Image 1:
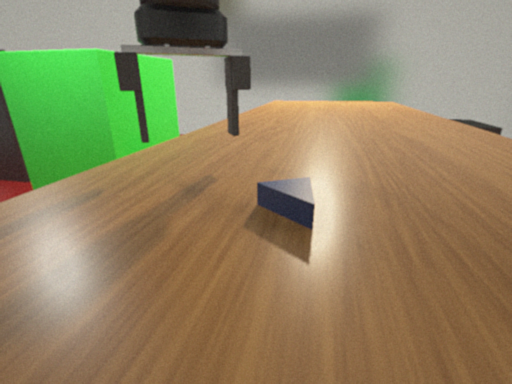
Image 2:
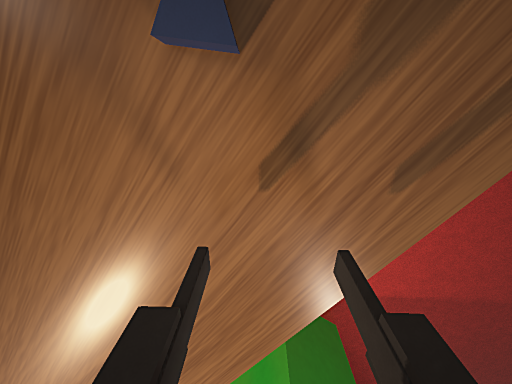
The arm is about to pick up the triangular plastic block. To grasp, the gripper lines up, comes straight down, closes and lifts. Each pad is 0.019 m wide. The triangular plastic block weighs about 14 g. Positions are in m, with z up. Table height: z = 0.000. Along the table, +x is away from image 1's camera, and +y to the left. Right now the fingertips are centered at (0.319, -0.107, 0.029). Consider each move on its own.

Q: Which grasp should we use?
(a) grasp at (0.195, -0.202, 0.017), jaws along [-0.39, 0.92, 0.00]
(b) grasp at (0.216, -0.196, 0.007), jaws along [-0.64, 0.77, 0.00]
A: (b)

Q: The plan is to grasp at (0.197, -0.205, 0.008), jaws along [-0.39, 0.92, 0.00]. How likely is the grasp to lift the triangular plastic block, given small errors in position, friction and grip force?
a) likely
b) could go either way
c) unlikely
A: a

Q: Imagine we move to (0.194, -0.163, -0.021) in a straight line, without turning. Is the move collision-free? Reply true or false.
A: false

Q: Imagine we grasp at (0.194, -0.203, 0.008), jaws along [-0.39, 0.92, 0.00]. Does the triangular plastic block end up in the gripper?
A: Yes

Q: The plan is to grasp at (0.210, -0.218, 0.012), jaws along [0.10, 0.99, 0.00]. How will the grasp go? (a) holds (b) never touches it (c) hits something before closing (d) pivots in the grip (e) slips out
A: c

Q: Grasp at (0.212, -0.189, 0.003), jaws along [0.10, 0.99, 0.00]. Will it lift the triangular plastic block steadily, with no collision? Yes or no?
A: Yes

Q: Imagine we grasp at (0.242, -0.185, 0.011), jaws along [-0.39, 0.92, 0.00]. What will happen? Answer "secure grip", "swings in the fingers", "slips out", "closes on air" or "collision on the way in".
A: closes on air

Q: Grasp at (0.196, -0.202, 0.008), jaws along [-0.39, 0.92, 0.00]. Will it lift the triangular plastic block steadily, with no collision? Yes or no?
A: Yes

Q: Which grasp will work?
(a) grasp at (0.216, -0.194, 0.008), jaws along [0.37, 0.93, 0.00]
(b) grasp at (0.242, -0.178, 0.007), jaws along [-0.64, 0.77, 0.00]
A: (a)
